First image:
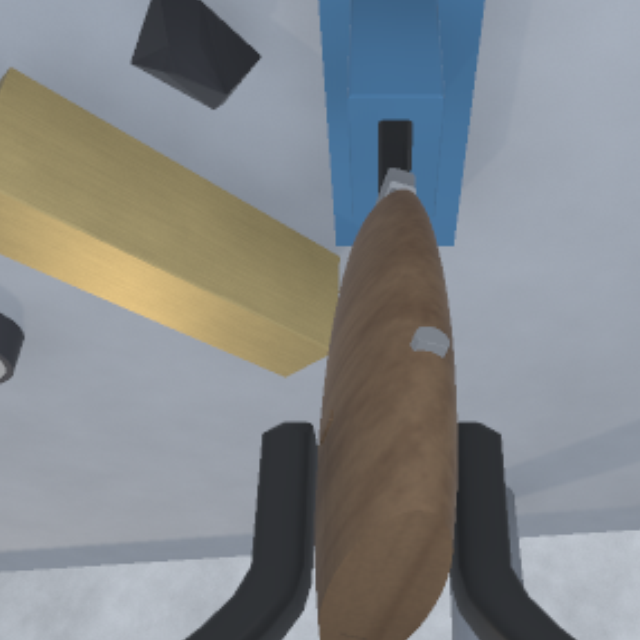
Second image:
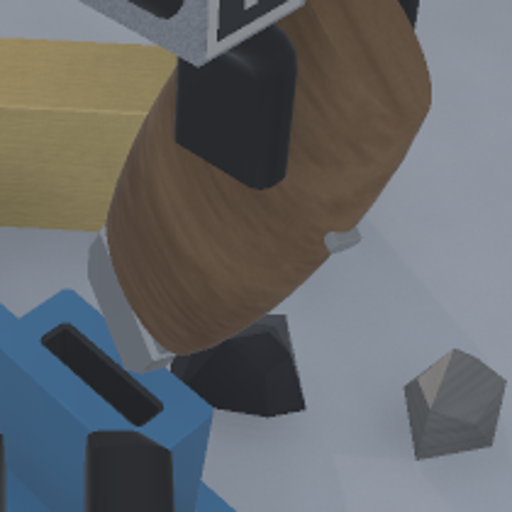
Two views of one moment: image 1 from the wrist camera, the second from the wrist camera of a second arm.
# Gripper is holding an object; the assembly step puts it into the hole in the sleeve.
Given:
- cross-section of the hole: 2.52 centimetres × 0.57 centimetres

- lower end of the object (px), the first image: (383, 208)
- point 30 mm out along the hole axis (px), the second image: (110, 262)
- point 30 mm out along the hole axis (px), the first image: (396, 272)
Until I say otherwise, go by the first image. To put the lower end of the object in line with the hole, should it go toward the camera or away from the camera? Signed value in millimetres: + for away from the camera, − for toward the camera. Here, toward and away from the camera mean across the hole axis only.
0.1
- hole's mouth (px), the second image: (100, 372)
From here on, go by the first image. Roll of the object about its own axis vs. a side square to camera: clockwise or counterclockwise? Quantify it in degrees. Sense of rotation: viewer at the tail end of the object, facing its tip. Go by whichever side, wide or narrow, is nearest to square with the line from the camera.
clockwise, 18°
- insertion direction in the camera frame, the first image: [0.00, -0.80, 0.59]
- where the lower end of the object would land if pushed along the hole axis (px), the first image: (383, 163)
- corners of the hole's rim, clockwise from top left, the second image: (43, 340), (65, 324), (160, 406), (138, 423)
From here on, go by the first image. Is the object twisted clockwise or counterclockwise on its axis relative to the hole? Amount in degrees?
clockwise, 18°
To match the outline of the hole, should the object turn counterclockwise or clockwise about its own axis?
counterclockwise
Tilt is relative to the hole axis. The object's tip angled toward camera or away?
away
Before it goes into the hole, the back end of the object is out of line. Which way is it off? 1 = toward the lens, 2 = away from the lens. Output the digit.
1
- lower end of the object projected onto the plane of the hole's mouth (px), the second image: (111, 365)
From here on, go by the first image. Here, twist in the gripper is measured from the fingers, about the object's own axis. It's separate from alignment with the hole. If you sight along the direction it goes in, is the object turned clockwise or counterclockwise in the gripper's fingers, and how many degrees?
Clockwise, 18 degrees
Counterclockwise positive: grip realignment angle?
+18°
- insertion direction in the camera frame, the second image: [-0.03, 0.73, 0.68]
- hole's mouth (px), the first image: (394, 164)
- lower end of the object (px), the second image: (115, 319)
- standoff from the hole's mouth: 13.2 mm
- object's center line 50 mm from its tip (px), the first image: (383, 354)
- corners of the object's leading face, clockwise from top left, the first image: (388, 167), (406, 173), (378, 246), (361, 241)
